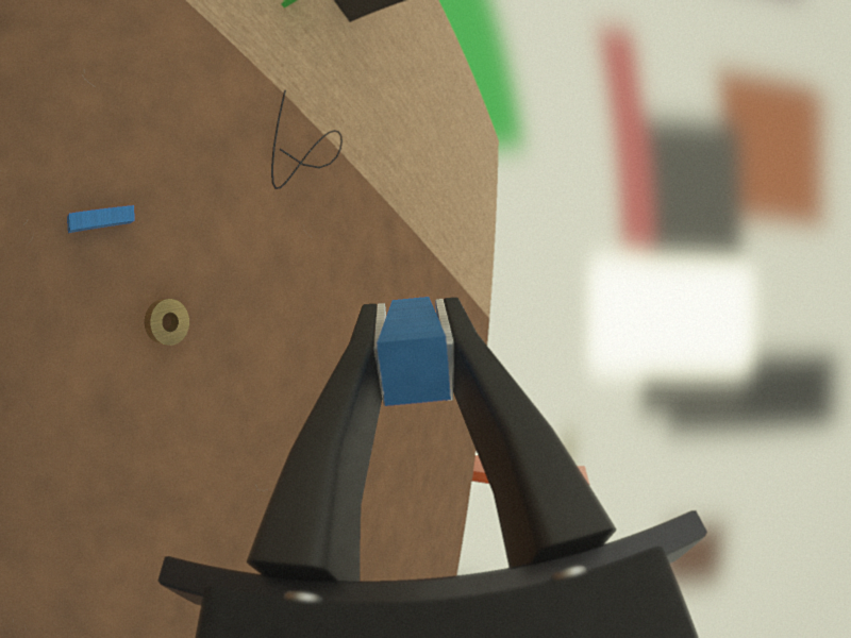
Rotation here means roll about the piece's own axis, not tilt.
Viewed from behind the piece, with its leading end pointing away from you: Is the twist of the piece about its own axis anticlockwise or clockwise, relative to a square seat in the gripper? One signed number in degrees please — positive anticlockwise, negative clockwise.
1

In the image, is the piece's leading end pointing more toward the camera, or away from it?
Away

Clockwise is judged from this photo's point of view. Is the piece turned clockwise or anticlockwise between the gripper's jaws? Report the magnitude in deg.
Anticlockwise, 1°
